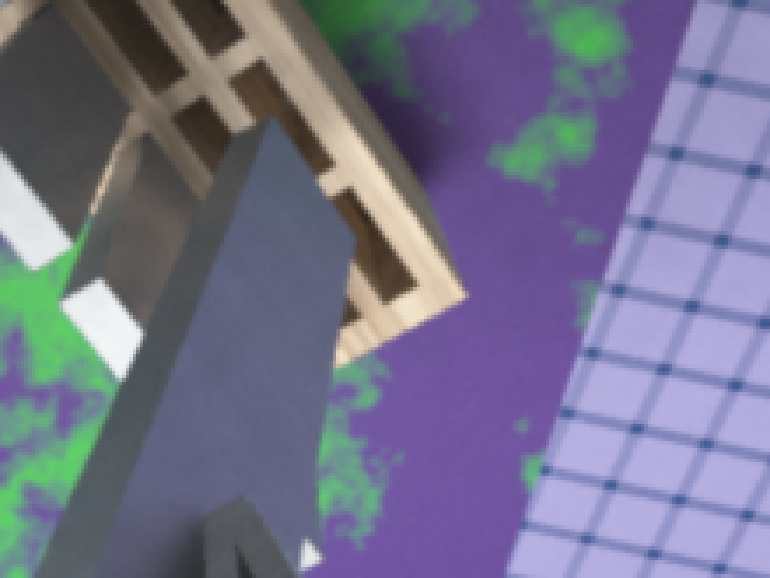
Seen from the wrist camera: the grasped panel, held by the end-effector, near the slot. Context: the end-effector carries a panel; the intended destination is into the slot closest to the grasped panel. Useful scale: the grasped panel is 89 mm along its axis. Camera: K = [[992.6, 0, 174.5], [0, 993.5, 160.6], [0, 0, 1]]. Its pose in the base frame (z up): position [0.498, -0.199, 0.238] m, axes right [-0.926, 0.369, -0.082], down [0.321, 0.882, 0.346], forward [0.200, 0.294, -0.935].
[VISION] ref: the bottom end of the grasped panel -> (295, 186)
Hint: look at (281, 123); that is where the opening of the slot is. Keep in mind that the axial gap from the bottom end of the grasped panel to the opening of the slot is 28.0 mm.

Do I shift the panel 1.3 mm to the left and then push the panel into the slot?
Not yet. Tilt the panel's back end 10 degrees to the right and 6 degrees nearer to the camera, pivoting on its tip. Then make that move, and slide it straight in.
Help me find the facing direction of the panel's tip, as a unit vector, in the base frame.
[-0.20, -0.06, -0.98]
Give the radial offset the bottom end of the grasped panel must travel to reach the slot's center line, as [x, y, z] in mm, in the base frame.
[1.2, -0.5, 0.0]
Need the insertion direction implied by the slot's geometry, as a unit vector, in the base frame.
[0.00, 0.00, -1.00]
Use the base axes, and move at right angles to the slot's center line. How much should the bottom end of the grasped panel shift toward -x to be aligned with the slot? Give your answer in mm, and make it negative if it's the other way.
-1.2
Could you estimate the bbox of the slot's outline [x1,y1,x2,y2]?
[224, 55, 337, 188]
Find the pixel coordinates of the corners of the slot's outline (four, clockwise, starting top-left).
(224, 80), (262, 55), (337, 165), (300, 188)
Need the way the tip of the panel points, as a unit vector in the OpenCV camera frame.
[0.24, -0.45, 0.86]
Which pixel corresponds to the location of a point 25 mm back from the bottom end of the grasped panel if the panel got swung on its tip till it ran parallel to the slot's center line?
(302, 265)
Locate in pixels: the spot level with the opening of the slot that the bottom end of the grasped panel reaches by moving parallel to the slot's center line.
(290, 123)
